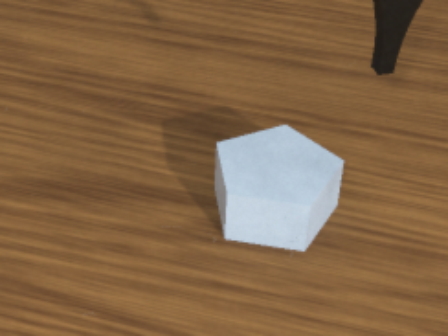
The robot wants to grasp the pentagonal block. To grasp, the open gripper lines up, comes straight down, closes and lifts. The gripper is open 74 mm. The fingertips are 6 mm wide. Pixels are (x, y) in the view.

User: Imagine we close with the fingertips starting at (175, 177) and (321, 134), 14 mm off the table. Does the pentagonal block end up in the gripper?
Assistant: Yes.
